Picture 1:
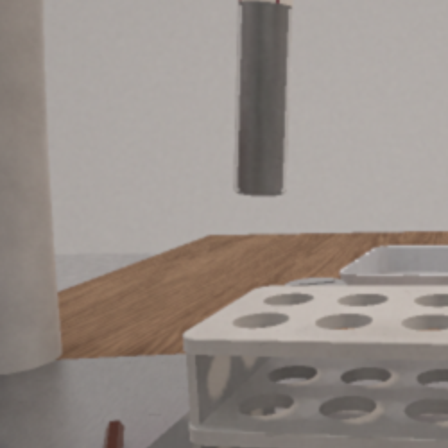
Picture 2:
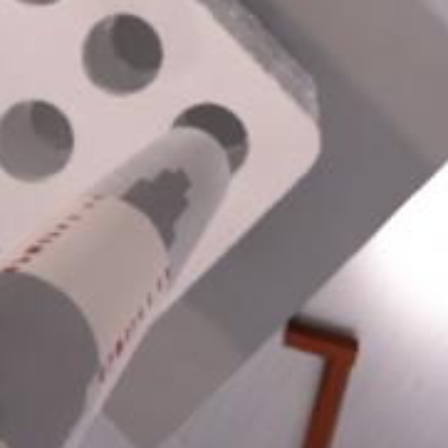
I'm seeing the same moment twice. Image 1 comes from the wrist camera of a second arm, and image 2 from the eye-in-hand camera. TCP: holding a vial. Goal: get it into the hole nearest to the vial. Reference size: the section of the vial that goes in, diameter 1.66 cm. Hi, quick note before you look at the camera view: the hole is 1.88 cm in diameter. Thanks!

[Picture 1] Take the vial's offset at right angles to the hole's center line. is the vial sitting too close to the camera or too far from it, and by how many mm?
too close to the camera, 5 mm
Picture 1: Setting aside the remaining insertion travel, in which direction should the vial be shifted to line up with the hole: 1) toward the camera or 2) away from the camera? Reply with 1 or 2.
2
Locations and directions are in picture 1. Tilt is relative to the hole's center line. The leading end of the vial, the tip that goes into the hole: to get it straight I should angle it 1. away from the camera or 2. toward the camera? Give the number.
2
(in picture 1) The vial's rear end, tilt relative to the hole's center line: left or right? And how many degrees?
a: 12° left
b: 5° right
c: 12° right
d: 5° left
b
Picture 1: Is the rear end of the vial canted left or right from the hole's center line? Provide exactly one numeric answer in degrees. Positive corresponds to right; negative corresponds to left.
5
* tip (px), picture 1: (260, 192)
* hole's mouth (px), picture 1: (261, 320)
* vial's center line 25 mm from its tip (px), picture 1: (262, 113)
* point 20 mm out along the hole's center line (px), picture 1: (257, 260)
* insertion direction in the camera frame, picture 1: [0.04, 1.00, 0.09]
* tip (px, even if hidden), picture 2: (185, 173)
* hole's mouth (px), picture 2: (207, 144)
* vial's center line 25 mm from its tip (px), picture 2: (156, 205)
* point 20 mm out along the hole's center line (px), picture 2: (197, 169)
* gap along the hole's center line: 43 mm
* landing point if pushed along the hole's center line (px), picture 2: (209, 120)
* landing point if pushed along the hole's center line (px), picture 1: (267, 323)
